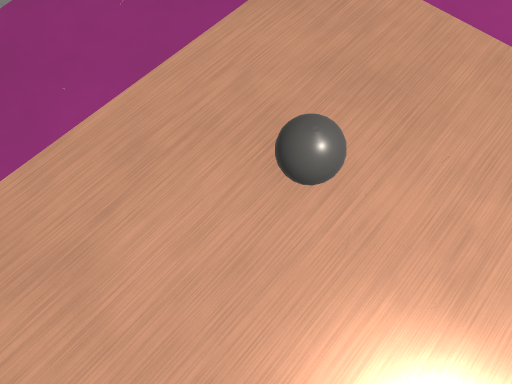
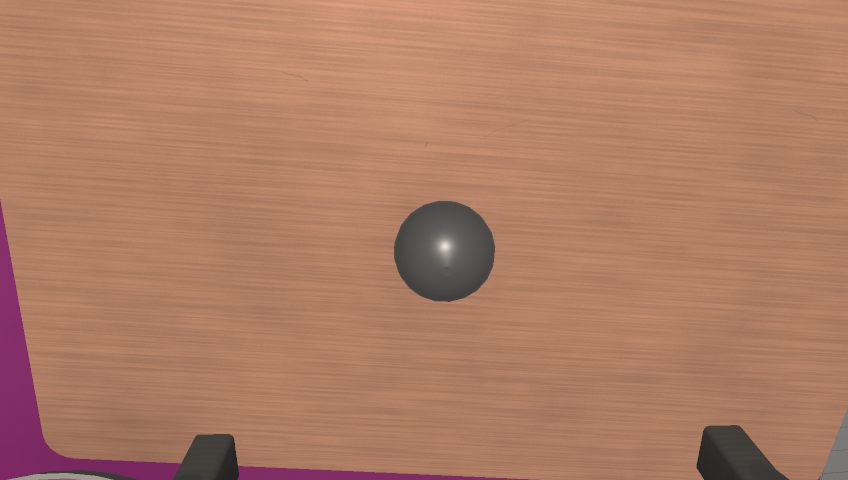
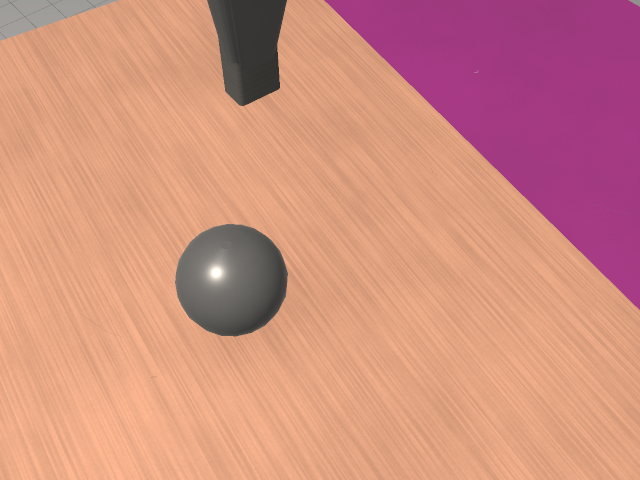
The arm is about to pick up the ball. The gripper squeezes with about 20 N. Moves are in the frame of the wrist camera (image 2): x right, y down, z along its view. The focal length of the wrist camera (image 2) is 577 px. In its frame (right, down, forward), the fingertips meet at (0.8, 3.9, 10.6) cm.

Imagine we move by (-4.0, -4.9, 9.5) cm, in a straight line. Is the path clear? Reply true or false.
true
